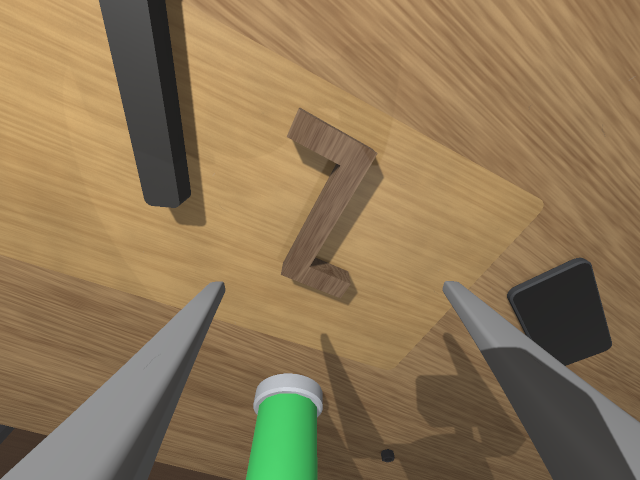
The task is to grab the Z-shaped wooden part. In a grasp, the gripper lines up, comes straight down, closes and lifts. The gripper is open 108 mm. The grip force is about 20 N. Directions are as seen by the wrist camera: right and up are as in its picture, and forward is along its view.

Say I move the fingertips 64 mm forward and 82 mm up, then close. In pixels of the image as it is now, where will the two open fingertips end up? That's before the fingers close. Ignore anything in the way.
(257, 158) and (403, 159)

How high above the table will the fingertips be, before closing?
11 mm

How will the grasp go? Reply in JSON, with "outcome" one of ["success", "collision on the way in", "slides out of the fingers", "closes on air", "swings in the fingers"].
{"outcome": "success"}

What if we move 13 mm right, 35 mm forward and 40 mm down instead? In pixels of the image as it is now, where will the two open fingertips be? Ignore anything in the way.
(266, 339) and (437, 338)

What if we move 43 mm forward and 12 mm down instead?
(248, 292) and (412, 292)

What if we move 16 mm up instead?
(224, 252) and (443, 252)

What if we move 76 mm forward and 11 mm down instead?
(260, 283) and (397, 282)

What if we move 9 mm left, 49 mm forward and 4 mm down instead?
(238, 280) and (396, 279)

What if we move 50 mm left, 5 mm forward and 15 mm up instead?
(130, 254) and (342, 254)

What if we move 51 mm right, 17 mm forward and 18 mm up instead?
(327, 249) and (518, 249)
